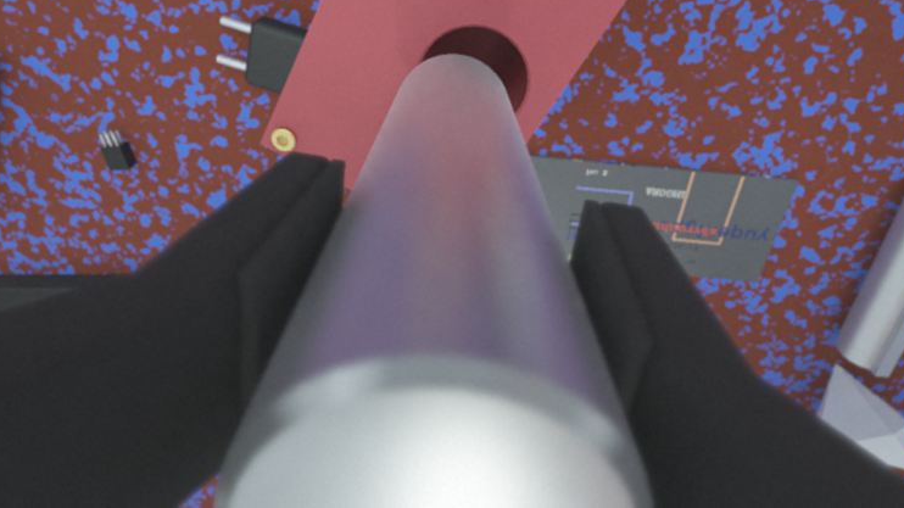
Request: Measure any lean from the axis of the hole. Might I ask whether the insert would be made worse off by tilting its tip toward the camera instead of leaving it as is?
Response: No

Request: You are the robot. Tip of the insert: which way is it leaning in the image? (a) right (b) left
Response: b

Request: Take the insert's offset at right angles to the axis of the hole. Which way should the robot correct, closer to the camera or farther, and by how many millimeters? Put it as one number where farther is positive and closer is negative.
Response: -3.8 mm

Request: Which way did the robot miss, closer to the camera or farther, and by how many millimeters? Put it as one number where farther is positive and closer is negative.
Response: +3.8 mm

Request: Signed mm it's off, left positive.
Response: 3.7 mm

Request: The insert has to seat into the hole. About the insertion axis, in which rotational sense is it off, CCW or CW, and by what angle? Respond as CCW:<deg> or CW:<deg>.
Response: CCW:22
